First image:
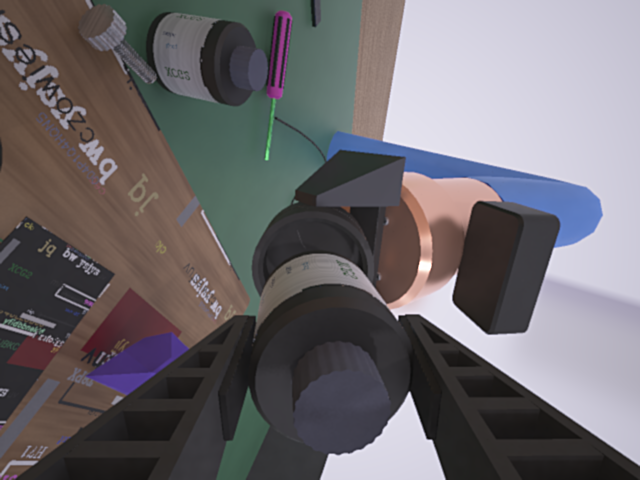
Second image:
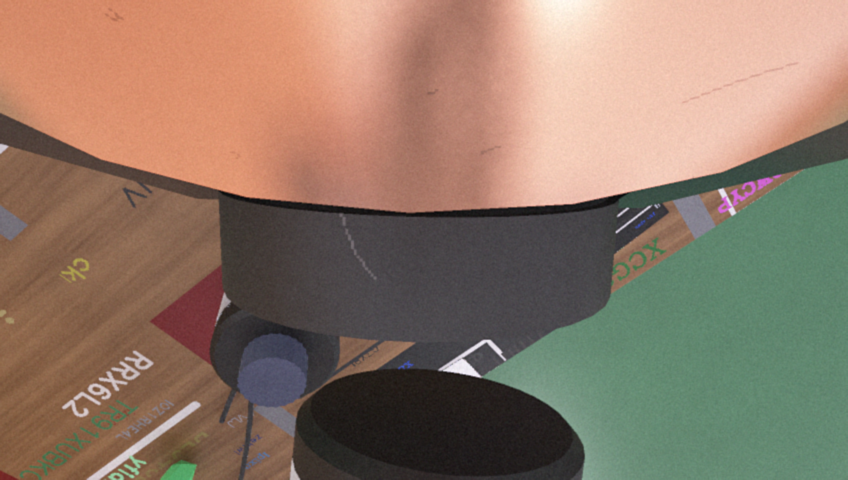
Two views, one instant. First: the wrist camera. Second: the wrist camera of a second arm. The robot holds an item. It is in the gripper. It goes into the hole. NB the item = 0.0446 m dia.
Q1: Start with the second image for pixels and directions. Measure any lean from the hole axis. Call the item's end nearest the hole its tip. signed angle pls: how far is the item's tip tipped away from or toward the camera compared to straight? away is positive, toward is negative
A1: +6°
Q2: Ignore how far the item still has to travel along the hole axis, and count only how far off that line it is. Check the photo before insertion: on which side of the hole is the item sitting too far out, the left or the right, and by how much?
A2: The right, 4.3 mm
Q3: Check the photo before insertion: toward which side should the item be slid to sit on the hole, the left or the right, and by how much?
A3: The left, 4.3 mm
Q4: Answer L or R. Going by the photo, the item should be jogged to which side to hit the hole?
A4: L
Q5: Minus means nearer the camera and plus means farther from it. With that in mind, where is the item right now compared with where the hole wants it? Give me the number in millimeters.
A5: -2.0 mm
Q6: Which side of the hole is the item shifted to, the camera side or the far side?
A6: The camera side, 2.0 mm.
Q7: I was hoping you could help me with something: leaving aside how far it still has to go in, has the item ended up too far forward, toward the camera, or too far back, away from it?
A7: forward
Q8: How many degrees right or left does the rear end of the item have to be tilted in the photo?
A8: 5° right.
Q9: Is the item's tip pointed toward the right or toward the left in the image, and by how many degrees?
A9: Toward the right, 5°
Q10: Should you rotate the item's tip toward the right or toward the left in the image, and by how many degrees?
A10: Toward the left, 5°
